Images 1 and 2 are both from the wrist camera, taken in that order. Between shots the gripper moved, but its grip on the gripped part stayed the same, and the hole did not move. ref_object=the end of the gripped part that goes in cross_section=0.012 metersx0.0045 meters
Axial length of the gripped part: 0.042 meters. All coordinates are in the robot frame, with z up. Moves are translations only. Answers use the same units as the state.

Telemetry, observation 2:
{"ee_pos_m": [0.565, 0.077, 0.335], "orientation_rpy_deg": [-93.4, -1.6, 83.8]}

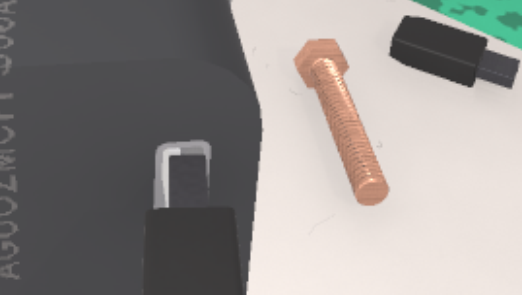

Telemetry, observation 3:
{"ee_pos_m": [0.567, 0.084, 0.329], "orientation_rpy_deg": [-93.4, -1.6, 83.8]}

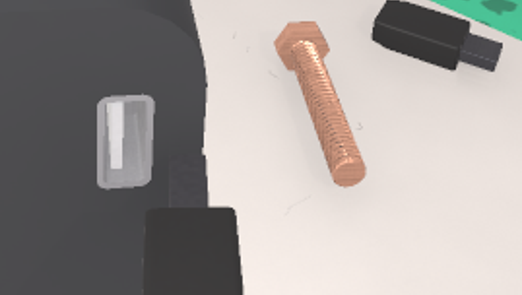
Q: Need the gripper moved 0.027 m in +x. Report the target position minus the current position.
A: [0.027, 0.000, 0.000]
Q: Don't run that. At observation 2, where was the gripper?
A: [0.565, 0.077, 0.335]
